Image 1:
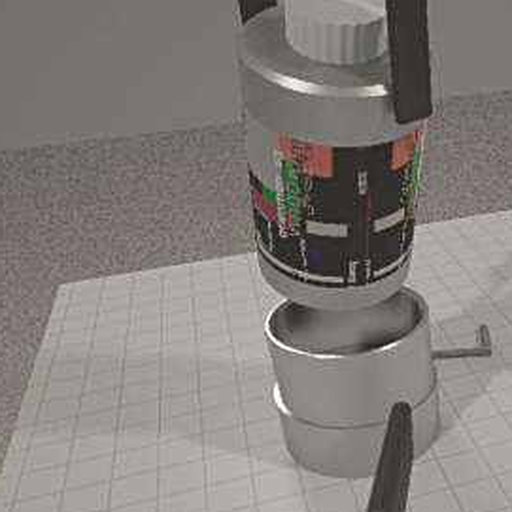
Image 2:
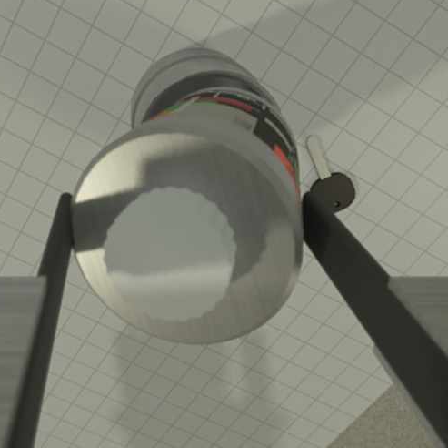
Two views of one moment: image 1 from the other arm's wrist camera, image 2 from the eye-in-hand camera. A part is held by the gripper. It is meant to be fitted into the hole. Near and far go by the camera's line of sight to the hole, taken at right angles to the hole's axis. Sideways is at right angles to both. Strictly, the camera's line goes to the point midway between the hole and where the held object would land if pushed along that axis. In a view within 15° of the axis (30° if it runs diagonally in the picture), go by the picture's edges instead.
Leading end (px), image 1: (335, 261)
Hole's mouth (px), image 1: (347, 313)
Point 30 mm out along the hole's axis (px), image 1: (338, 252)
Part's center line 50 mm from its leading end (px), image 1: (336, 158)
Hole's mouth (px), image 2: (210, 145)
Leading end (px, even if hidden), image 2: (220, 159)
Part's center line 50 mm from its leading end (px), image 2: (201, 193)
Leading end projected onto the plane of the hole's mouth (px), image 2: (210, 140)
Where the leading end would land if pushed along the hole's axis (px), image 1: (343, 315)

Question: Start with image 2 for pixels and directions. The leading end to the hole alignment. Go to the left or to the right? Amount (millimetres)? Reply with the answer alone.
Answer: Left, 1.2 mm

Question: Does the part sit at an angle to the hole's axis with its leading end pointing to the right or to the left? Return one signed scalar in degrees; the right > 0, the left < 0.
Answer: 13.1

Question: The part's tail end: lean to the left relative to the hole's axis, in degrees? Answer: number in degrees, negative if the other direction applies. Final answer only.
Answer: 13.1

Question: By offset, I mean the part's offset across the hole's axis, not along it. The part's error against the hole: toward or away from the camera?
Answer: Toward

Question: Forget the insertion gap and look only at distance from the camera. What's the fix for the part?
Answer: Move it away from the camera.

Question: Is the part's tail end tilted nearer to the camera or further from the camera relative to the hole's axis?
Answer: Nearer

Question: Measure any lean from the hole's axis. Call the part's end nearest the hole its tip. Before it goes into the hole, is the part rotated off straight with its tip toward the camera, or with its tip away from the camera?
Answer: It's rotated with its tip away from the camera.

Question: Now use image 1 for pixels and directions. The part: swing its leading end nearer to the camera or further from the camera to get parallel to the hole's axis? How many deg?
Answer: Nearer, 18.0°

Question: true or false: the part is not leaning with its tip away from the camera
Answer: false
